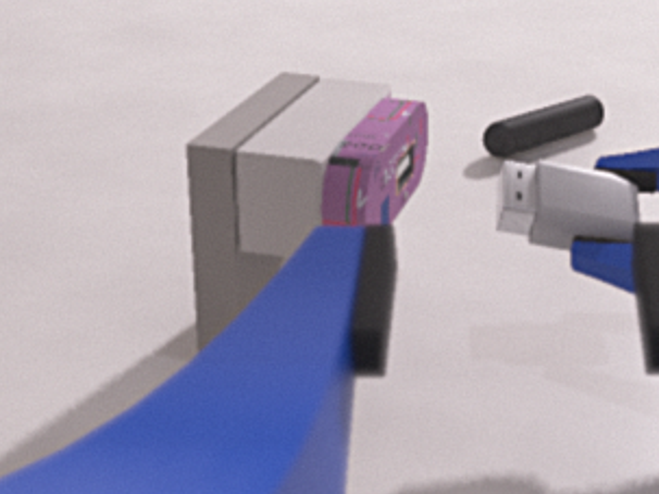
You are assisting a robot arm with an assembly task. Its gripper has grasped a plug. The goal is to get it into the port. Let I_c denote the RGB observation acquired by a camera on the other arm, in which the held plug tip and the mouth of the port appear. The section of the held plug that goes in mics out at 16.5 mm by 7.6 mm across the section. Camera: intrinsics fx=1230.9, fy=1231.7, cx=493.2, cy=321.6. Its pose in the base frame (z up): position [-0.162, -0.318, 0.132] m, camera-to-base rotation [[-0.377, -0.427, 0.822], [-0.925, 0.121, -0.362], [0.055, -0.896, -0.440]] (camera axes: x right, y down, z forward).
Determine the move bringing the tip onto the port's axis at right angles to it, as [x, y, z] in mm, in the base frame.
[8.6, -5.4, 0.2]
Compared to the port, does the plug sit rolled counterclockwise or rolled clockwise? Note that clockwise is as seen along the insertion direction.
Counterclockwise
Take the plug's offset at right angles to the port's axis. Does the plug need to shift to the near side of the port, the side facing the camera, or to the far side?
far
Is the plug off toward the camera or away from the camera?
toward the camera
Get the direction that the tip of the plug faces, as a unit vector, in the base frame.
[0.32, 0.93, 0.16]
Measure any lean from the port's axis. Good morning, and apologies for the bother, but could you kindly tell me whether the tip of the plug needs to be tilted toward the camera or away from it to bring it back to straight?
Away
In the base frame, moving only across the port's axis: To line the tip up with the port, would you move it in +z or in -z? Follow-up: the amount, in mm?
0.2 mm +z
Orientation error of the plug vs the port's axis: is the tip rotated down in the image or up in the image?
Up
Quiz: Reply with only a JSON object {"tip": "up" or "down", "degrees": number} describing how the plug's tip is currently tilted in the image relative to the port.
{"tip": "up", "degrees": 4.2}
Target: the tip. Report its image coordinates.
(499, 195)
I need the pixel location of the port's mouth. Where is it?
(405, 168)
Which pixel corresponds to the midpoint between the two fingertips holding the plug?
(583, 211)
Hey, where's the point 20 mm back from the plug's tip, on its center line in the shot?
(587, 211)
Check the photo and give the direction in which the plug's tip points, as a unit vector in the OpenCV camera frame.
[-0.98, -0.17, -0.14]
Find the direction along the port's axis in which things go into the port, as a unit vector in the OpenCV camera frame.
[-0.98, -0.13, 0.13]
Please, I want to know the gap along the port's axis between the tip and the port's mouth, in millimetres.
23.8
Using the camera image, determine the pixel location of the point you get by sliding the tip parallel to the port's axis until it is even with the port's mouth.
(394, 183)
